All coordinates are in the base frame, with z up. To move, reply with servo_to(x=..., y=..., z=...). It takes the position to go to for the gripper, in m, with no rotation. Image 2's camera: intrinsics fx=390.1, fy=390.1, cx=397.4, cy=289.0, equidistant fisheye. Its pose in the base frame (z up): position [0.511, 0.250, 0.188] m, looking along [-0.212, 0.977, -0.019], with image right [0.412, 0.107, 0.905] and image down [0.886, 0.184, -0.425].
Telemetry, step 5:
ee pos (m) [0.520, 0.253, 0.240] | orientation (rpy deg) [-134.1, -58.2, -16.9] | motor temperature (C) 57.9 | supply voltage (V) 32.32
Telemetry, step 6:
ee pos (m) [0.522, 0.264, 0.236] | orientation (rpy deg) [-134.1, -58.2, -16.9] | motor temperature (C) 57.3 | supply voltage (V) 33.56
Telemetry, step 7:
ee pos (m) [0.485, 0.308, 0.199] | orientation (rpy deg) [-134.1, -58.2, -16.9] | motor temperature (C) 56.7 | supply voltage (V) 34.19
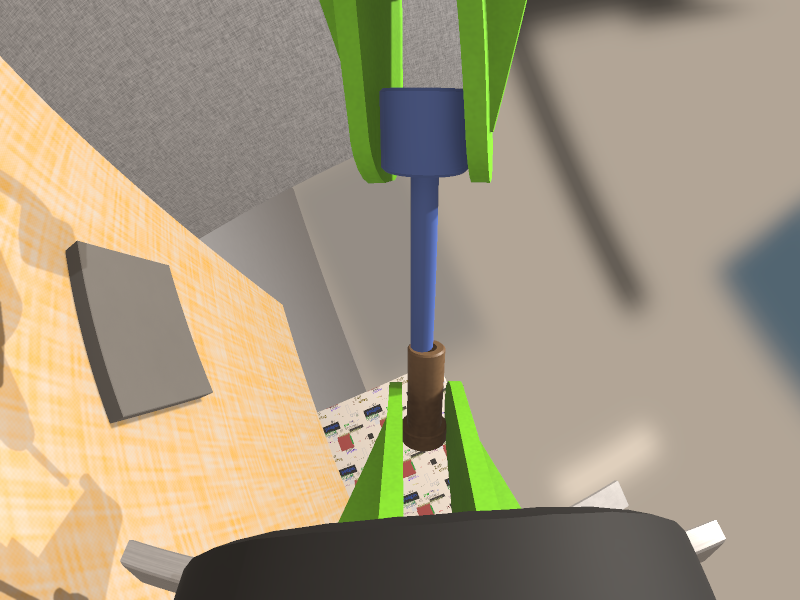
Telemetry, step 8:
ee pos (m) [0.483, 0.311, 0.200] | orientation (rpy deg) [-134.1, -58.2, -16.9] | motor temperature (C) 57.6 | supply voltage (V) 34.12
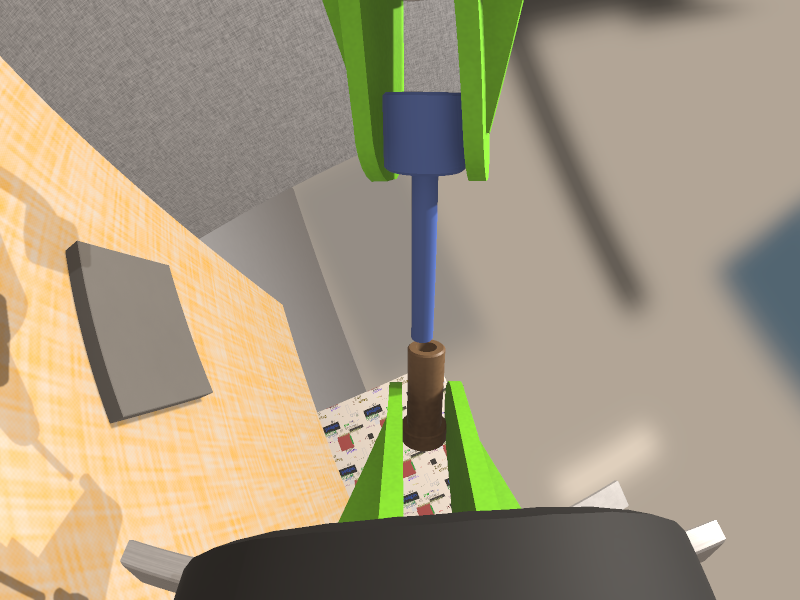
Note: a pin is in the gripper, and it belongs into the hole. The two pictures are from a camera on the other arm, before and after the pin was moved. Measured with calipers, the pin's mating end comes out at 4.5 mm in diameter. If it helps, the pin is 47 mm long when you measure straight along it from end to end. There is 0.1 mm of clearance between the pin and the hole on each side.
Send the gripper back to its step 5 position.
servo_to(x=0.520, y=0.253, z=0.240)
